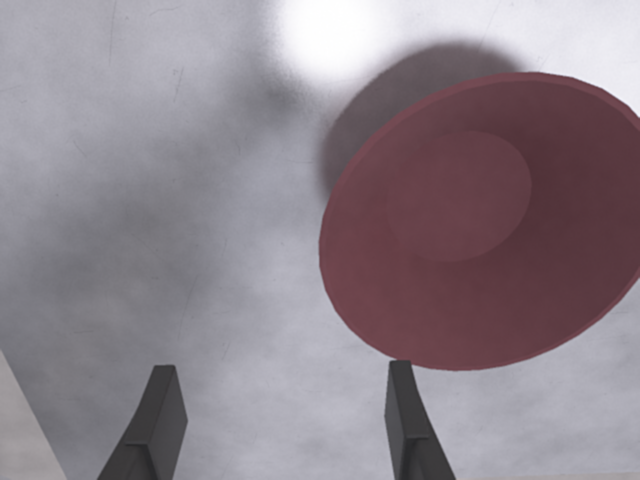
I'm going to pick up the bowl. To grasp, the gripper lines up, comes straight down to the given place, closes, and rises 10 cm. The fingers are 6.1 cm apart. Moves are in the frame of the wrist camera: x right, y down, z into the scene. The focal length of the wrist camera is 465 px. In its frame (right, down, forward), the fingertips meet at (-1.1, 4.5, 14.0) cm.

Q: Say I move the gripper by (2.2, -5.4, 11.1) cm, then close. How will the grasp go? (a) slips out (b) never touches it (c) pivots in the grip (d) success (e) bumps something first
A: c

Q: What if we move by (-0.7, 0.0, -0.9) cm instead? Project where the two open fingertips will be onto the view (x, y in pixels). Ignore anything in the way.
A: (147, 404) and (364, 399)

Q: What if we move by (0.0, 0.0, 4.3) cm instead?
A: (215, 357) and (370, 354)

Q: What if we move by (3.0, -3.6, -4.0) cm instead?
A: (269, 288) and (552, 283)

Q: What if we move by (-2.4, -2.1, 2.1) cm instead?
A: (131, 313) and (308, 310)

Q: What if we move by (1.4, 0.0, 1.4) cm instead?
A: (237, 378) and (422, 375)

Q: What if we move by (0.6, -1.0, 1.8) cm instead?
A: (214, 345) and (395, 341)

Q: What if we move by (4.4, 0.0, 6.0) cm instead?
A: (325, 347) and (467, 344)

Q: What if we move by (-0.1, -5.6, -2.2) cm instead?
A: (154, 199) and (395, 195)
